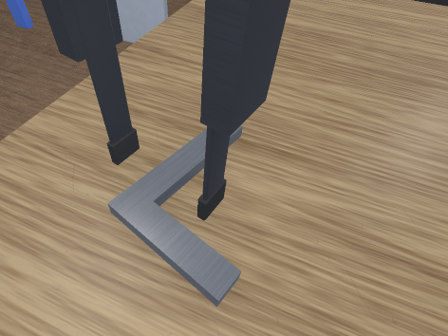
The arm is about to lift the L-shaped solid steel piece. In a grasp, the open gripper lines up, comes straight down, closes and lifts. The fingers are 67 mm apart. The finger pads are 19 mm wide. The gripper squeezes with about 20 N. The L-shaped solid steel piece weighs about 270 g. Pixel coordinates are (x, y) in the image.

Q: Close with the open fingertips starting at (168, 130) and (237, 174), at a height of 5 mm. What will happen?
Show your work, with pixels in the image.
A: Way in: clear.
The fingers overlap it by 5 mm from their tips.
Width at the pads: 18 mm
Once gripped, the pads press on it head-on.
Weight: about 270 g
Center of mass: (183, 191), 38 mm horizontally from the middle of where it's gripped
The pads can hold that.
Answer: It's held firmly, and lifts cleanly.
